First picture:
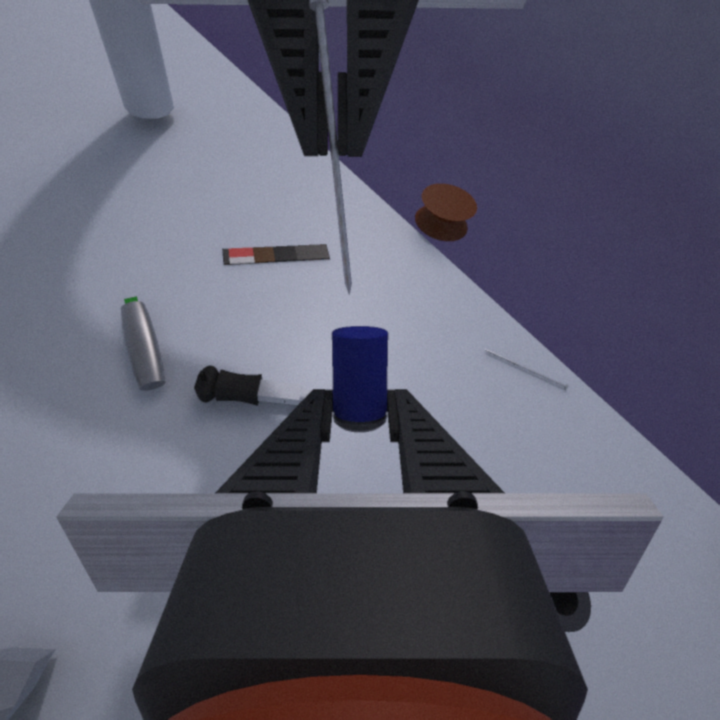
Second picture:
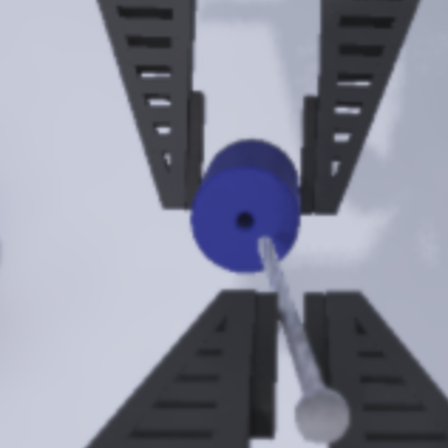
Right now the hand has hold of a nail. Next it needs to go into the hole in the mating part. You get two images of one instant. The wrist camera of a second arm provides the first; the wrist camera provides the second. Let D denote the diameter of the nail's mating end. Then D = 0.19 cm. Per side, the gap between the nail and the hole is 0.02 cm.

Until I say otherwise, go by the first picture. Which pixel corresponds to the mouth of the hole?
(359, 331)
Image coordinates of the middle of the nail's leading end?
(349, 294)
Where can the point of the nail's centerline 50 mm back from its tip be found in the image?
(326, 75)
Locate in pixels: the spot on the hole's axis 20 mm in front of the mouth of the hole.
(359, 254)
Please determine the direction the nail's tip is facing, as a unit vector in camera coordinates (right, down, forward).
[0.10, 0.95, 0.29]
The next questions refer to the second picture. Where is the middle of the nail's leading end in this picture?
(263, 239)
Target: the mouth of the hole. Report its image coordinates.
(245, 221)
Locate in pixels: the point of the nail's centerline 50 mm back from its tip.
(303, 360)
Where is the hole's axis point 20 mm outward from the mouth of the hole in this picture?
(238, 258)
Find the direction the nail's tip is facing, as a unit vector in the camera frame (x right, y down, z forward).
[-0.10, -0.23, 0.97]
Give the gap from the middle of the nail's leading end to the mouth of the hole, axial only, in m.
0.0097 m
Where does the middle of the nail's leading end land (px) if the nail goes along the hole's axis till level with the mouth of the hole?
(265, 222)
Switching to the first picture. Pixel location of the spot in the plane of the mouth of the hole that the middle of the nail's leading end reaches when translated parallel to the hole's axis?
(349, 331)
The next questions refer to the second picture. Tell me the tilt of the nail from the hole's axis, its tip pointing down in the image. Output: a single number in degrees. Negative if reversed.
1
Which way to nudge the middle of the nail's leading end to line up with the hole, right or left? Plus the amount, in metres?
Left, 0.0028 m
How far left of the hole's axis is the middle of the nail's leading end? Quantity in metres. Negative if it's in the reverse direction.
-0.0028
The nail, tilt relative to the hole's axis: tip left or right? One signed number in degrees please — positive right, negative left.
-6
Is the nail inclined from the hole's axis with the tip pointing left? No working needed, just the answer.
Yes
